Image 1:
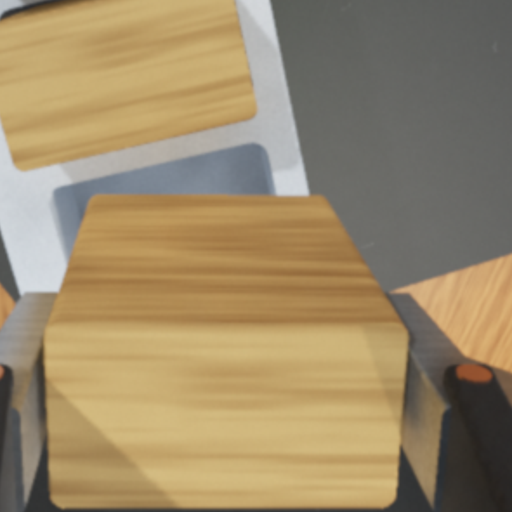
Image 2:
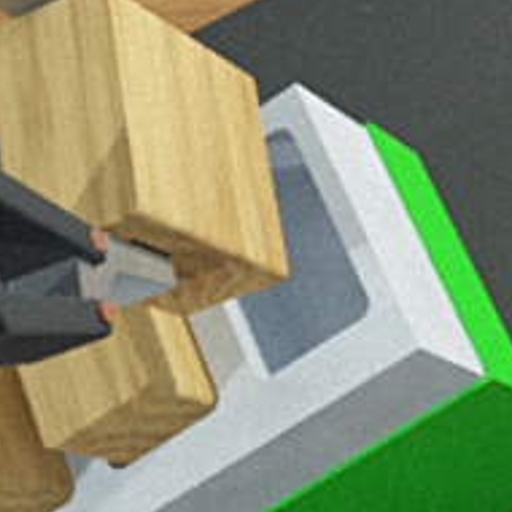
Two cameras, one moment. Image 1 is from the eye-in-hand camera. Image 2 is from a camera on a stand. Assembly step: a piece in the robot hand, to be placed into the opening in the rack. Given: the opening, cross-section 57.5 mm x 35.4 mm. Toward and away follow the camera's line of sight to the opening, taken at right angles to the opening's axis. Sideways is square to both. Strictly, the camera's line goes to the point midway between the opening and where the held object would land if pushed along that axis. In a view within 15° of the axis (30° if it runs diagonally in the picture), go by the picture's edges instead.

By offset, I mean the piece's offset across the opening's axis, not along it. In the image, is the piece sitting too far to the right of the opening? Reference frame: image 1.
Yes

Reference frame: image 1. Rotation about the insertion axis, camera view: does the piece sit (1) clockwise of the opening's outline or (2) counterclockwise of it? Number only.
1

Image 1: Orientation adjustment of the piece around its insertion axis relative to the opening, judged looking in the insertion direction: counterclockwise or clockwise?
counterclockwise

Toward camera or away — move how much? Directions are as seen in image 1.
1 mm away from the camera.

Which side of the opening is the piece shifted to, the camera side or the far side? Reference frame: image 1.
The camera side, 1 mm.
